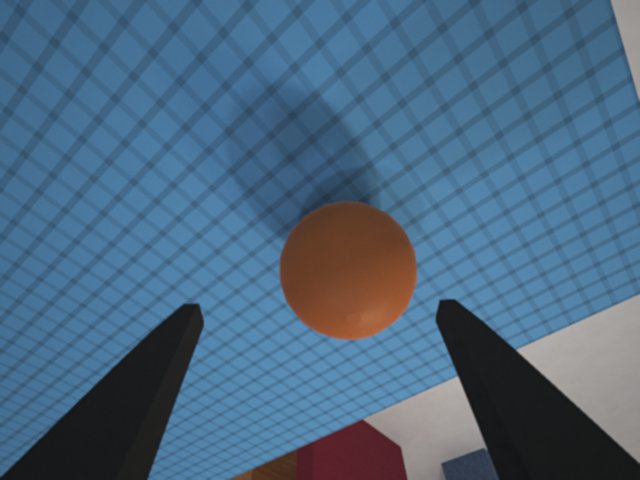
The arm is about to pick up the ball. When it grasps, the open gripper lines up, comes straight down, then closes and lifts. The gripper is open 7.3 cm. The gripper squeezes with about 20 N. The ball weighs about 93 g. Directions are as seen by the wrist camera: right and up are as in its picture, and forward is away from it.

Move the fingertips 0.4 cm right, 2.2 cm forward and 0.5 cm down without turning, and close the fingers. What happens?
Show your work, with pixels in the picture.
Open fingertips: (232, 312) and (426, 309)
Their height above the table: 7.3 cm
Way in: clear.
Between the pads: nothing. They close 0.7 cm short of it.
Answer: The fingers miss it, and close on air.

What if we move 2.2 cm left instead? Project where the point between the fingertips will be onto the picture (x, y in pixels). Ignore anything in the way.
(248, 310)

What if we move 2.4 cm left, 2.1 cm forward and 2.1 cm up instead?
(254, 242)

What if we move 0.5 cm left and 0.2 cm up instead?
(302, 303)

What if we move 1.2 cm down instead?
(319, 349)

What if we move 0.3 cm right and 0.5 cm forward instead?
(330, 307)

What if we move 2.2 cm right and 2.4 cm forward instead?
(377, 297)

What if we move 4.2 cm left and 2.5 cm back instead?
(140, 334)

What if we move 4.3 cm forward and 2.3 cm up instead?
(319, 238)
